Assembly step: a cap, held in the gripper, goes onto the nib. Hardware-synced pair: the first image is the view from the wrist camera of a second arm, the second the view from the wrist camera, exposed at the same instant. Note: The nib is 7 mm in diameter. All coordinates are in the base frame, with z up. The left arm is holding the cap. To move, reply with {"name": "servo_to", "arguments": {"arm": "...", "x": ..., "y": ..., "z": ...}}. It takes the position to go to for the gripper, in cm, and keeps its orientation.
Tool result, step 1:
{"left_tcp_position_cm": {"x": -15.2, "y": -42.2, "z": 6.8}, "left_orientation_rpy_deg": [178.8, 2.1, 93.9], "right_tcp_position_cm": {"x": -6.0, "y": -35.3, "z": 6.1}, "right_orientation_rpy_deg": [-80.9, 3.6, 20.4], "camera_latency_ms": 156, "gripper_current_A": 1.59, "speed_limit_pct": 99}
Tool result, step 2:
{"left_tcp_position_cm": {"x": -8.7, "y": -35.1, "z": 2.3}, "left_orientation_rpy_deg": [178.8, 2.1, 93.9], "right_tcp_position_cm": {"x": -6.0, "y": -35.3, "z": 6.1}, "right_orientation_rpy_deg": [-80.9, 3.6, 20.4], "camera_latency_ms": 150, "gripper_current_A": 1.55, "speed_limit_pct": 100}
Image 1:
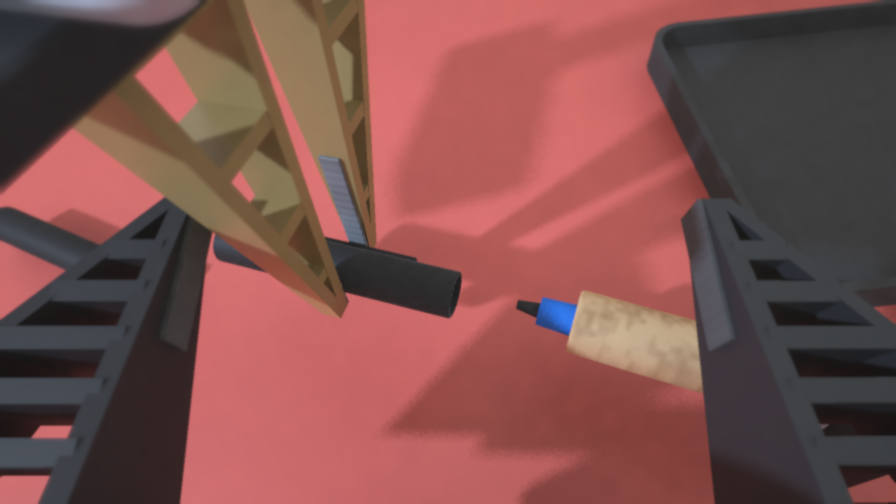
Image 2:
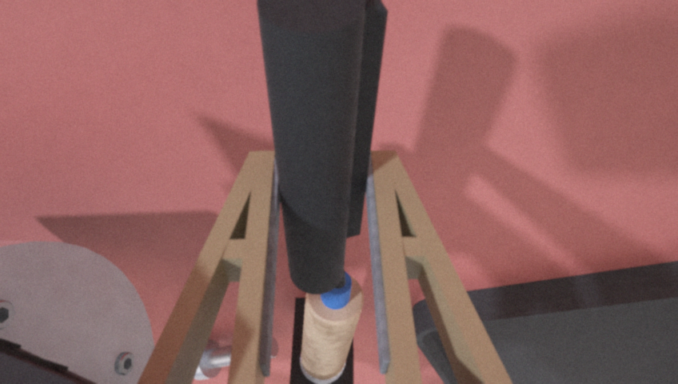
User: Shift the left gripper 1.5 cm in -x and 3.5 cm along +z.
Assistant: {"name": "servo_to", "arguments": {"arm": "left", "x": -10.2, "y": -35.1, "z": 5.8}}
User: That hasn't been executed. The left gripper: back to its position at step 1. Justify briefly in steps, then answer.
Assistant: Now at {"x": -8.7, "y": -35.1, "z": 2.3}
Move by {"x": -6.5, "y": -7.1, "z": 4.5}
x: -8.7 - 6.5 = -15.2
y: -35.1 - 7.1 = -42.2
z: 2.3 + 4.5 = 6.8
Answer: {"name": "servo_to", "arguments": {"arm": "left", "x": -15.2, "y": -42.2, "z": 6.8}}
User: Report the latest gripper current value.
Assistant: 1.55 A
